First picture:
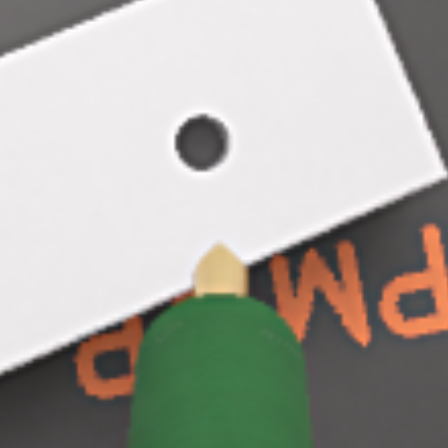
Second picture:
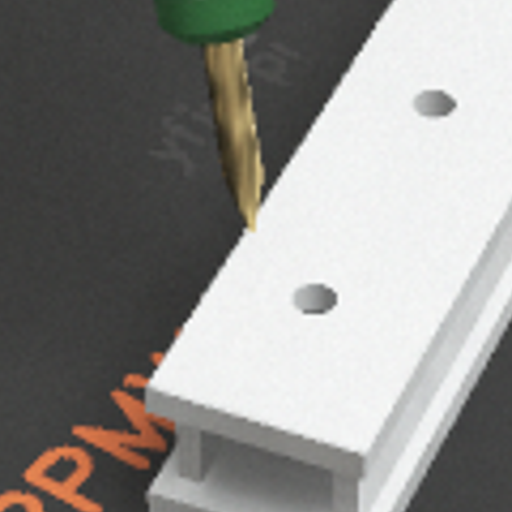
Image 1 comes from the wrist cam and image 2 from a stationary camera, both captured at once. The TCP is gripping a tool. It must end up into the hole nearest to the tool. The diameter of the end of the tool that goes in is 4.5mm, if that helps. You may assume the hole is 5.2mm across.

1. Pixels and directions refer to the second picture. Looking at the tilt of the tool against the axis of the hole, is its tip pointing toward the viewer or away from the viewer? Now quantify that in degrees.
22° toward

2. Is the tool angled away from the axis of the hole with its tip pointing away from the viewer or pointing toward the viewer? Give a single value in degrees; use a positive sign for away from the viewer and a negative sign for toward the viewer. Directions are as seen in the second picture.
-22

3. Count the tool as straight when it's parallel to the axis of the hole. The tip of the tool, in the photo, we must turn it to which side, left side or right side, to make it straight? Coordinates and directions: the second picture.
left

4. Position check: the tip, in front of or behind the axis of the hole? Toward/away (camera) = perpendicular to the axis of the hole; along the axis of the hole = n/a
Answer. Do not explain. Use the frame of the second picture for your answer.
Behind

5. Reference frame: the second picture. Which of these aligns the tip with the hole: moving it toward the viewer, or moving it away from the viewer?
Toward
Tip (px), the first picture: [220, 245]
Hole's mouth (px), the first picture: [202, 142]
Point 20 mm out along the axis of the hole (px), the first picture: [238, 131]
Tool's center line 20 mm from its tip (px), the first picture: [220, 339]
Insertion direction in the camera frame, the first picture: [-0.15, 0.04, 0.99]
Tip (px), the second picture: [252, 232]
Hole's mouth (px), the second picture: [314, 299]
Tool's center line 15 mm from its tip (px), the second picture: [231, 107]
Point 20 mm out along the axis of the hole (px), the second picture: [316, 164]
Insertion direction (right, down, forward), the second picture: [0.05, 0.77, 0.63]
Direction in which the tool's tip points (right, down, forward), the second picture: [0.18, 0.94, 0.29]
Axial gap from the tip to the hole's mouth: 4.6 mm
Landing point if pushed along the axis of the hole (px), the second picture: [252, 262]
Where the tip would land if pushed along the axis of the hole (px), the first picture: [212, 244]
